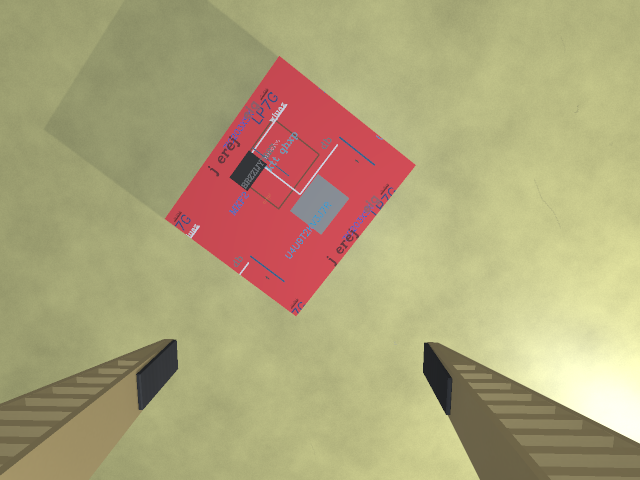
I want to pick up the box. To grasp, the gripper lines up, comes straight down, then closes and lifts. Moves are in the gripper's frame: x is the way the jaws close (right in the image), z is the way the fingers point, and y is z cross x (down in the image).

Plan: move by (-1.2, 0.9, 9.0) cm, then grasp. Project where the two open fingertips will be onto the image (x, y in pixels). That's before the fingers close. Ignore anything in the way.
(221, 302) and (365, 304)

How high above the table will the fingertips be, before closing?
3.8 cm

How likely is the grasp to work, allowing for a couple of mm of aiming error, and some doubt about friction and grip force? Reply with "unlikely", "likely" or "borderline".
unlikely
